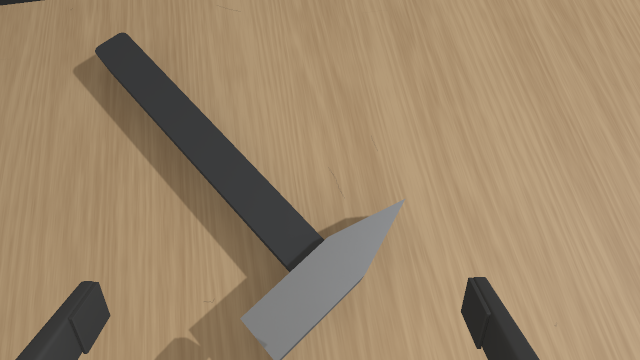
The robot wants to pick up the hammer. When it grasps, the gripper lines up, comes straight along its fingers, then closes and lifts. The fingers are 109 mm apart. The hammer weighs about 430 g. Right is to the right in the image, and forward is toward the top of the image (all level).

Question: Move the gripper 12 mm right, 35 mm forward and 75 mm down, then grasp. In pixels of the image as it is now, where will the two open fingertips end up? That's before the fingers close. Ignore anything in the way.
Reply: (217, 242) and (428, 240)

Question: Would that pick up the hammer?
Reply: No

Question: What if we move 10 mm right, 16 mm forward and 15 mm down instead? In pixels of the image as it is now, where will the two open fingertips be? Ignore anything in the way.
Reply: (163, 254) and (471, 251)

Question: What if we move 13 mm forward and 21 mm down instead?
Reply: (142, 266) and (439, 263)

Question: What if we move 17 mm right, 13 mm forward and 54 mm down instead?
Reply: (210, 280) and (455, 278)

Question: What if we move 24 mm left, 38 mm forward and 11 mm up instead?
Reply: (38, 170) and (384, 166)

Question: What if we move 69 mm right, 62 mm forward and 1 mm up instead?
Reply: (331, 119) and (632, 116)

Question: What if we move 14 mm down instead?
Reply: (126, 302) and (449, 299)
